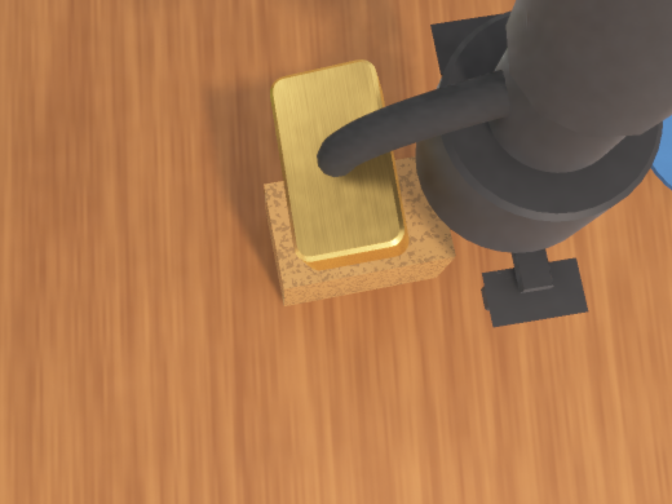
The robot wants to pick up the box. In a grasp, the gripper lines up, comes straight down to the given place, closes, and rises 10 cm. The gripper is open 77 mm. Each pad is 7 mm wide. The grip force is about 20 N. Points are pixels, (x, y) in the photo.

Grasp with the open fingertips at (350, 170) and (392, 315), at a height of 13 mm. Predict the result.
It's held firmly, and lifts cleanly.
